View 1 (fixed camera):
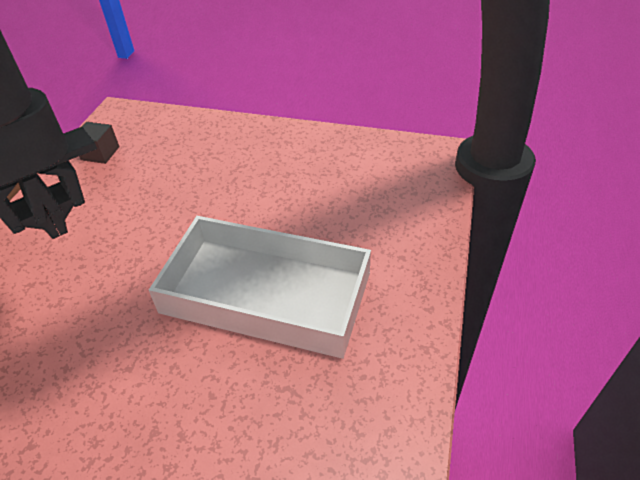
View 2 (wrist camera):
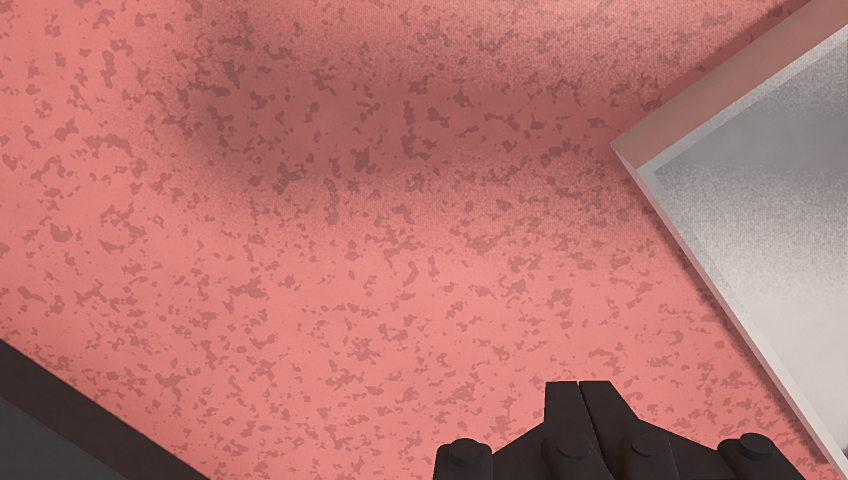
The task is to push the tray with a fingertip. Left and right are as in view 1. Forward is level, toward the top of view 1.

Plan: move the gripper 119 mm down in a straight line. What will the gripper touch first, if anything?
Nothing
